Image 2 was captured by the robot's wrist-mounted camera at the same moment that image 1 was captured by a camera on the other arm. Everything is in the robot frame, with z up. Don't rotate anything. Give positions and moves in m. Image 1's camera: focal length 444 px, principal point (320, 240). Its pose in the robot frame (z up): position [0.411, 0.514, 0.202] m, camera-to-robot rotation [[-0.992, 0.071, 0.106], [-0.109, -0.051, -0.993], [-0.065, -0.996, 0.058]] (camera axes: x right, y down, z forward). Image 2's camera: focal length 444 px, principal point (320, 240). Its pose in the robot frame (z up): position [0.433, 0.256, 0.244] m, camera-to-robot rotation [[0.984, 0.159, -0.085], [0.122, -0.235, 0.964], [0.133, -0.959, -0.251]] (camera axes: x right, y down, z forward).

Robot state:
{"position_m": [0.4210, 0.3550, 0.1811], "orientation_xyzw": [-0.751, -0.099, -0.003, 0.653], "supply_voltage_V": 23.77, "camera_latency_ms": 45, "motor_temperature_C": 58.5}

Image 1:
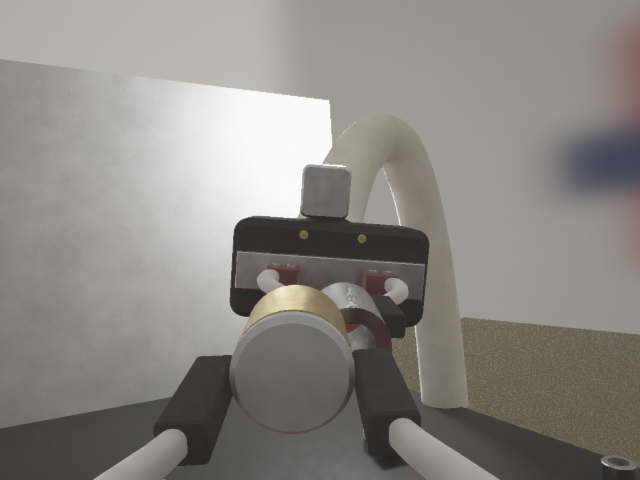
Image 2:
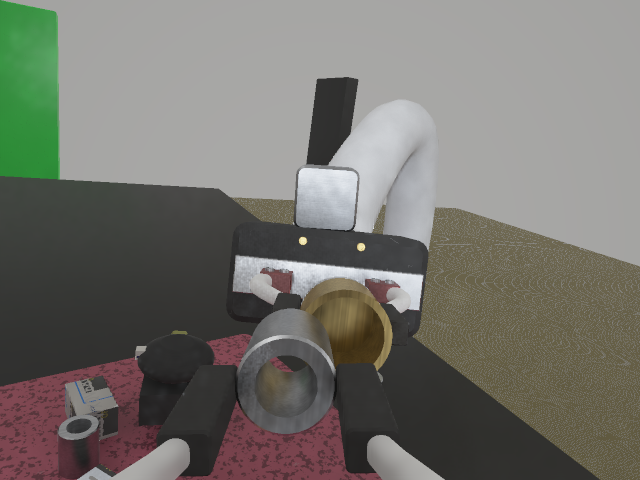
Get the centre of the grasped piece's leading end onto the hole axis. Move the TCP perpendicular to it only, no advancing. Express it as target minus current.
[0.0160, 0.0030, 0.0053]
